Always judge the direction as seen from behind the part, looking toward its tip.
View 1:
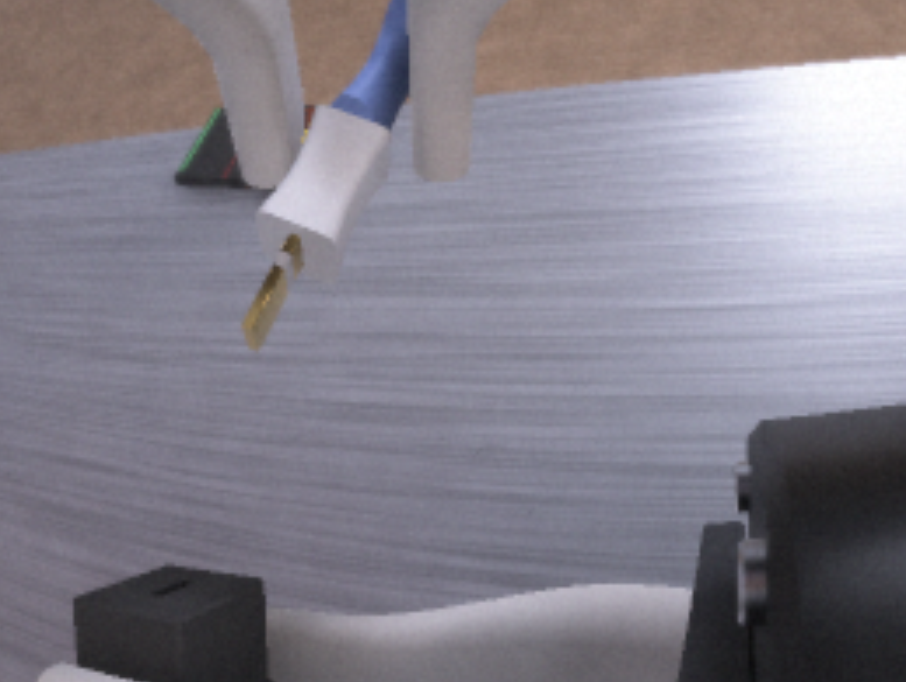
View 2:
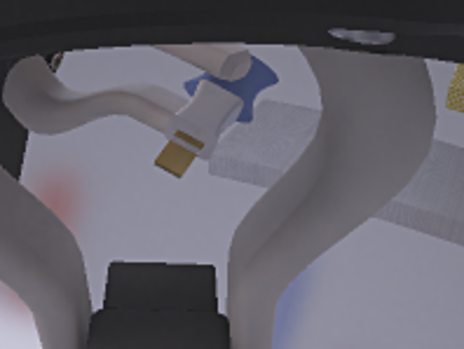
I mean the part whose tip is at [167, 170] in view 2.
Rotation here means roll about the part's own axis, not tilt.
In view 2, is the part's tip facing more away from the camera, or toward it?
toward
